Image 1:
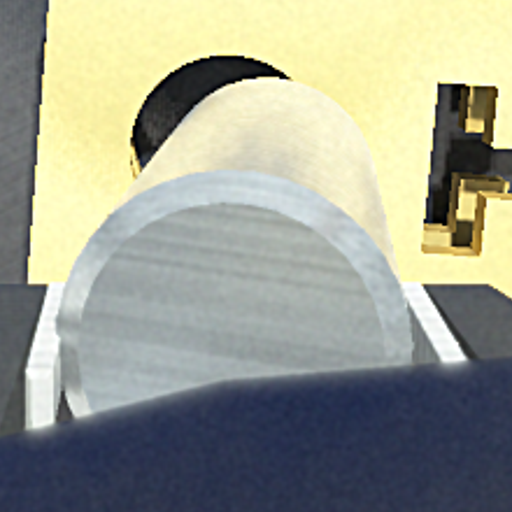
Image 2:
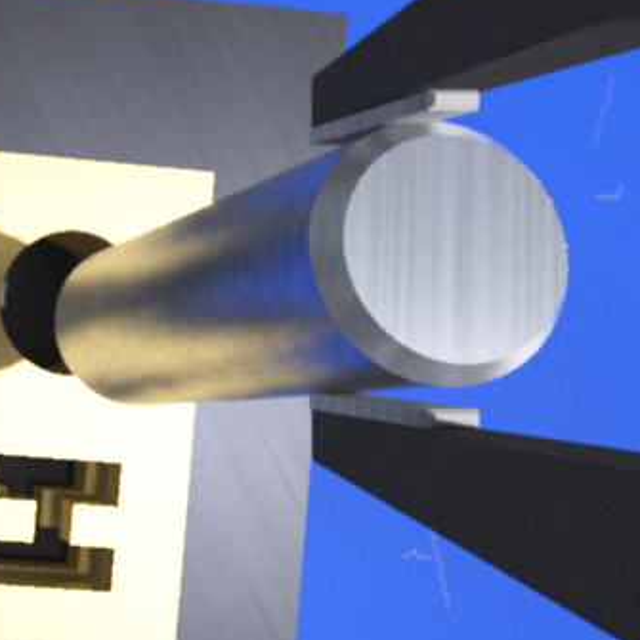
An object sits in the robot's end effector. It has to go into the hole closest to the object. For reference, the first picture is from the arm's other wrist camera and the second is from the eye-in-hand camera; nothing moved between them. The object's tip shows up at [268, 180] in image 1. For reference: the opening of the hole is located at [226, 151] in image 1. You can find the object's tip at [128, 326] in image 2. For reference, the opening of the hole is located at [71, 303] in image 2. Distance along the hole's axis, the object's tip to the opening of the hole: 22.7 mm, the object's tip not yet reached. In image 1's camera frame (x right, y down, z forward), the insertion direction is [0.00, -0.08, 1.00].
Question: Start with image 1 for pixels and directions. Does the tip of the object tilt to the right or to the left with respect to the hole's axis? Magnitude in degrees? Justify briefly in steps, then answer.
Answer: Tip at [268, 180]
50 mm back along its center line: [243, 290]
If it were straight, that would be at [321, 290]
The difference has a component of 77.0 px to the left
At about 11.91 px/mm, that's 77.0 / 11.91 = 6.5 mm
Its back end leans asin(6.5 / 50) = 7° that way, so its tip points to the right
So: right, 7°
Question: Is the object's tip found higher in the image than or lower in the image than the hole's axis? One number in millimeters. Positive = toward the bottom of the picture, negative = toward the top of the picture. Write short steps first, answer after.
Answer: Tip at [268, 180], hole at [226, 151]
Gap along the axis ≈ 22.7 mm
Pushed straight in, it lands at [254, 150]
Its miss has a component of 0.3 px toward the top of the picture
Scale that way ≈ 7.04 px/mm
Offset = 0.3 / 7.04 = 0.0 mm
So: 0.0
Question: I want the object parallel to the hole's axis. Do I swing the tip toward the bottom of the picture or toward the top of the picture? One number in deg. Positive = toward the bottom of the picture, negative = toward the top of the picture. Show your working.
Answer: Tip at [268, 180]
50 mm back along its center line: [243, 290]
If it were straight, that would be at [321, 290]
The difference has a component of 0.7 px toward the bottom of the picture
At about 11.69 px/mm, that's 0.7 / 11.69 = 0.1 mm
Its back end leans asin(0.1 / 50) = 0° that way
So: 0
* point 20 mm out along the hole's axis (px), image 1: [235, 177]
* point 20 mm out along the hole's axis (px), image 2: [120, 302]
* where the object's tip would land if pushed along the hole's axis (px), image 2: [71, 324]
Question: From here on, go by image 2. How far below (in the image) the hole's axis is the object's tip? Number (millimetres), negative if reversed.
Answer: 3.9
